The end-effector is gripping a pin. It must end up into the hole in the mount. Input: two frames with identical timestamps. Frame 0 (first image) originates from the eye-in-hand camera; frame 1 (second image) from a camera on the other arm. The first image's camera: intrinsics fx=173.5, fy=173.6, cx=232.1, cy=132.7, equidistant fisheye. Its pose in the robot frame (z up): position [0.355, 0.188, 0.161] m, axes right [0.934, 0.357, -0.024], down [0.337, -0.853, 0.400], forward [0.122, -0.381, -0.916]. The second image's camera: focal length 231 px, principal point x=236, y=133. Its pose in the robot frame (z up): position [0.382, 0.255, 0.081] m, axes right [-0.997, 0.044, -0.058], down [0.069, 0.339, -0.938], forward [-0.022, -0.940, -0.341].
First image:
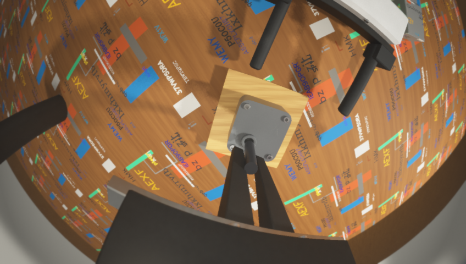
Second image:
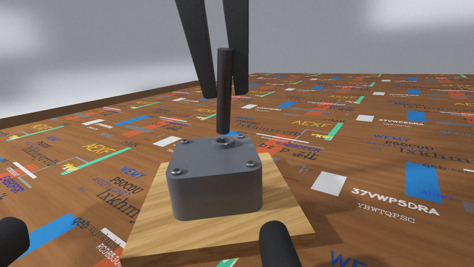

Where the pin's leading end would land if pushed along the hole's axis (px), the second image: x=223, y=139
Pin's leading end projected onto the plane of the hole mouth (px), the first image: x=248, y=142
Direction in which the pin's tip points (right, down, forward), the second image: [-0.06, 0.88, 0.48]
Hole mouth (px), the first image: x=248, y=142
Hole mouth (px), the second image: x=223, y=139
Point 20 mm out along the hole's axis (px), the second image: x=220, y=105
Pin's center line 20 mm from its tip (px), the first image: x=249, y=154
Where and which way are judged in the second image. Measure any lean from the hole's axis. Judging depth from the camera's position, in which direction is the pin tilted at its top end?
Toward the camera's position
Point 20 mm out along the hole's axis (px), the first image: x=250, y=155
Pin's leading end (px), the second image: x=222, y=131
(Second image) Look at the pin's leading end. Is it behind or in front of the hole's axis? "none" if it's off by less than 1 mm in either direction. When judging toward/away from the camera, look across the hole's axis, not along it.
none
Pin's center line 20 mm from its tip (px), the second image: x=224, y=97
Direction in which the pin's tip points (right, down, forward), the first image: [0.07, -0.22, 0.97]
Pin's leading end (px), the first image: x=249, y=145
